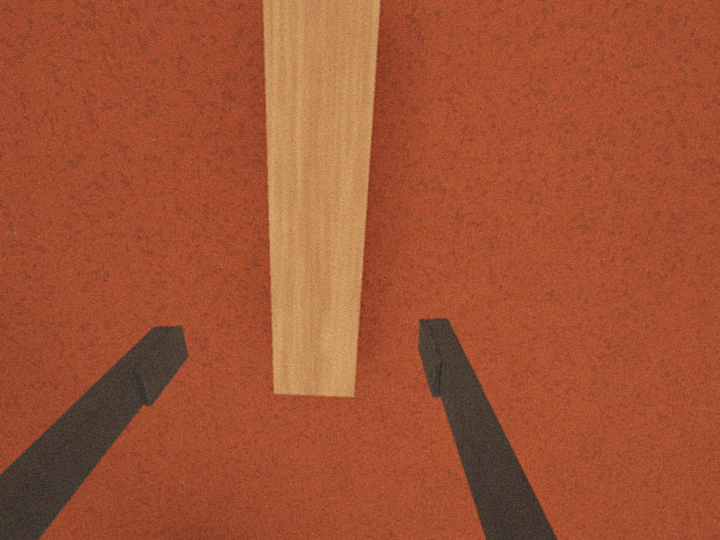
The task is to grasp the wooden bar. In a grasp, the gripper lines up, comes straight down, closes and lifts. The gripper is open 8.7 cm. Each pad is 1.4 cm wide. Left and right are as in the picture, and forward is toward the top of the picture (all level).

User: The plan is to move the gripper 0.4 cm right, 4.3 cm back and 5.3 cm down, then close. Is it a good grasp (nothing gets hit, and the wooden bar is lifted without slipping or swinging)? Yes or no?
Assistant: Yes

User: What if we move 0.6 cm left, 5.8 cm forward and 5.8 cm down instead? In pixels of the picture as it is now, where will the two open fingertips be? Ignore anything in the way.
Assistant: [205, 165] and [392, 160]

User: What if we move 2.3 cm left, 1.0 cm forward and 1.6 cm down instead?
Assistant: [141, 297] and [356, 291]
